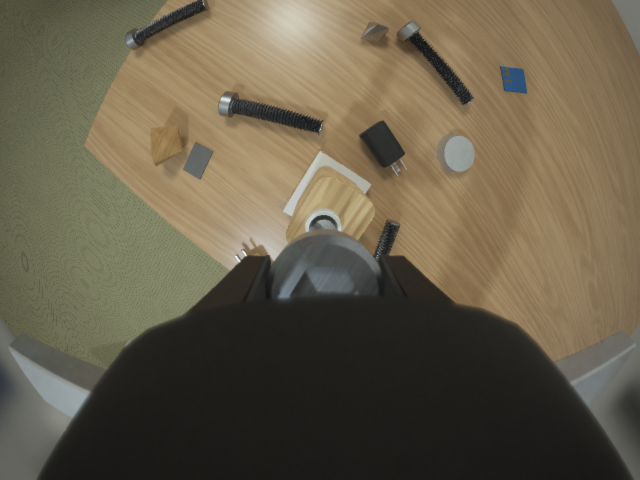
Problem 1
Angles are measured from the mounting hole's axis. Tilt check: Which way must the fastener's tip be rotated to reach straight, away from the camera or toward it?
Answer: The tip must be rotated 12° toward the camera.

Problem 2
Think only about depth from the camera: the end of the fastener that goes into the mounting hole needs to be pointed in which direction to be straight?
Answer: Toward the camera

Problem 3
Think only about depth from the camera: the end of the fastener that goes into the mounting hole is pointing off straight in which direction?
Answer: Away from the camera
